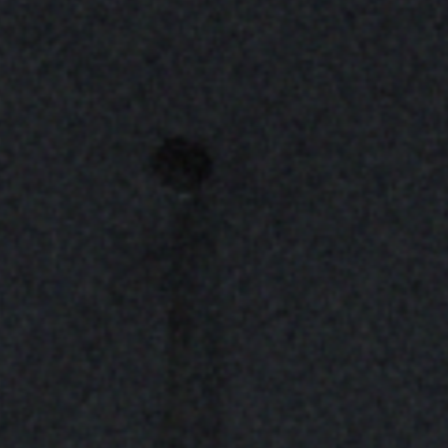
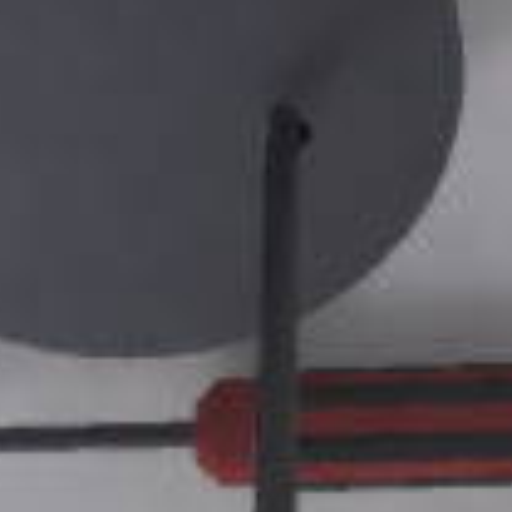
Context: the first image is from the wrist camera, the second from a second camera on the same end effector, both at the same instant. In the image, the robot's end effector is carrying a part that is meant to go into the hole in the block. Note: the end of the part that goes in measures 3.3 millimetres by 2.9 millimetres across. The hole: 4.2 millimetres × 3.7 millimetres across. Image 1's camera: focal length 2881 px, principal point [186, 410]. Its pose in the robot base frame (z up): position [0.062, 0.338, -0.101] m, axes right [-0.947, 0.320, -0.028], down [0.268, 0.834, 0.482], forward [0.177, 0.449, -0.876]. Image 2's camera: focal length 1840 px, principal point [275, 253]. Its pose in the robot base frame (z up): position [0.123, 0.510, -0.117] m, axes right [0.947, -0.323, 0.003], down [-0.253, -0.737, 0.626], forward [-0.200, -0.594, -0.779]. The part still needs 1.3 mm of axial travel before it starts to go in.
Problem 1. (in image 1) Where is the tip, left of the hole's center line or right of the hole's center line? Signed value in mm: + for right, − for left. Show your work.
Tip at [197, 221], hole at [181, 166]
Gap along the axis ≈ 1.3 mm
Pushed straight in, it lands at [197, 212]
Its miss has a component of 19.5 px right
Scale that way ≈ 15.6 px/mm
Offset = 19.5 / 15.6 = 1.2 mm
So: 1.2
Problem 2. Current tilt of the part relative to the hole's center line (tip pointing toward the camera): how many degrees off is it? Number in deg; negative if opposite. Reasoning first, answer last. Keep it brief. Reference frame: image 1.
If it were straight, the part would be seen about 25° from end-on
It's seen about 30° from end-on
Its tail end leans 30 - 25 = 5° away from the camera, so its tip points toward the camera
So: 5
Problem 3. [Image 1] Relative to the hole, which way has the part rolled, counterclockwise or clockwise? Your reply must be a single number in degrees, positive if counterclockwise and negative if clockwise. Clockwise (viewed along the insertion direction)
-16
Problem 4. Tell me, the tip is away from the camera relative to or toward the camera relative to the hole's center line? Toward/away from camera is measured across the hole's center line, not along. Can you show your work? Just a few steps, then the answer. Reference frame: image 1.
Image 1: tip at [197, 221], hole at [181, 166]
Image 2: tip at [282, 116], hole at [292, 134]
Let g be the gap along the axis, d the offset away from image 1's camera, and s the offset to the right in image 1
s ≈ 1.3 mm
In image 1 it looks 3.4 mm out along the axis: 0.41 g + 0.91 d - 0.01 s = 3.4
In image 2 it looks -1.9 mm out along the axis: 0.58 g - 0.82 d - 0.06 s = -1.9
Solving: g = 1.3 mm, d = 3.2 mm
So: Away
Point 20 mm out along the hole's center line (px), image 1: [171, 307]
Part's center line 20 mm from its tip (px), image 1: [194, 393]
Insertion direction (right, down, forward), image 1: [0.03, -0.48, 0.88]
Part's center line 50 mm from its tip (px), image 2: [276, 440]
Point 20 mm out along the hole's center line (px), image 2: [295, 260]
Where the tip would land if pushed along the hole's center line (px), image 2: [282, 108]
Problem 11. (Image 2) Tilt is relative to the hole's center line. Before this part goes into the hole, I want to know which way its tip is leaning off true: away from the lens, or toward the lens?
Away from the lens
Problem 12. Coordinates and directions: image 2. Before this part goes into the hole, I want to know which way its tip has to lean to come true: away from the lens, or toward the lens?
Toward the lens
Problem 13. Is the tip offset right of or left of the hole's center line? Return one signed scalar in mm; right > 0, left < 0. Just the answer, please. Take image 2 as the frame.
-1.0
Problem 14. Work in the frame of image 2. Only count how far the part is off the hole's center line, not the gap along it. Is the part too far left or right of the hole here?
left
